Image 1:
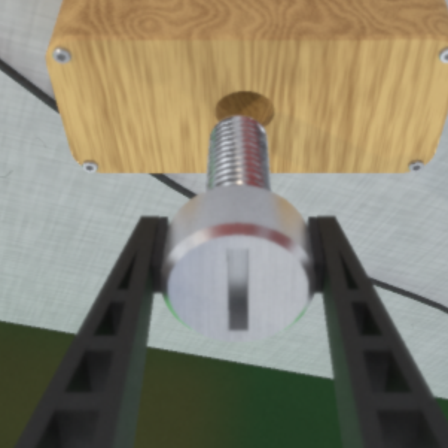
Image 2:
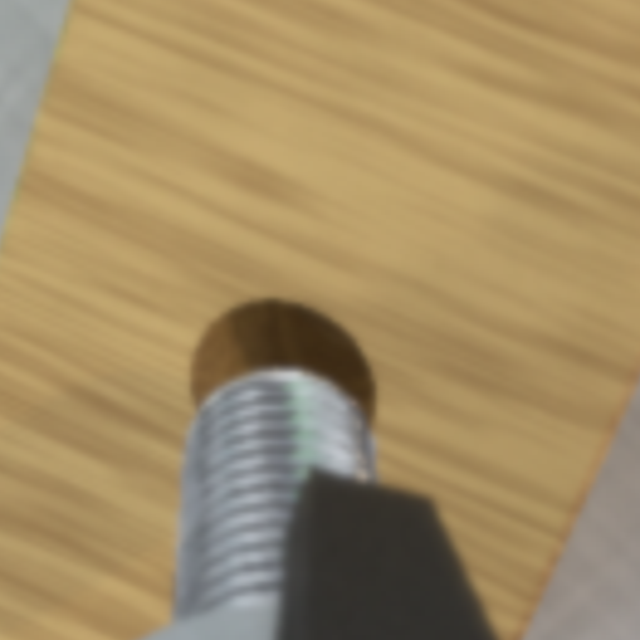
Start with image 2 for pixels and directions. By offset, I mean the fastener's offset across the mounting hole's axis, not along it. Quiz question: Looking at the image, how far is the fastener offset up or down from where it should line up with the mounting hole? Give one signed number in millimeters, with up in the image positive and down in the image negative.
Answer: +0.7 mm

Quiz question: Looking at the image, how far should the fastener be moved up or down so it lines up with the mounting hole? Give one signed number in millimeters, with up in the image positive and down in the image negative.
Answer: -0.7 mm

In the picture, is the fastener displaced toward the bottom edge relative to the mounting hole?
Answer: No

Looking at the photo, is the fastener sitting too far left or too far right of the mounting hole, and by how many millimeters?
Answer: Too far right, 3.7 mm

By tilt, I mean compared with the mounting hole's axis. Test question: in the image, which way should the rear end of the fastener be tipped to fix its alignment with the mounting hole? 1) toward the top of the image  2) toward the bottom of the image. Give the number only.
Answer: 1

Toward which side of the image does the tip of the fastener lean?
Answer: Left

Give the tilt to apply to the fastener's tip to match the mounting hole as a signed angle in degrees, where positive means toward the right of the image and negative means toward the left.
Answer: +17.0°

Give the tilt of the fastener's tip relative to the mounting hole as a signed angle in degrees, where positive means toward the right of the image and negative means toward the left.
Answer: -17.0°
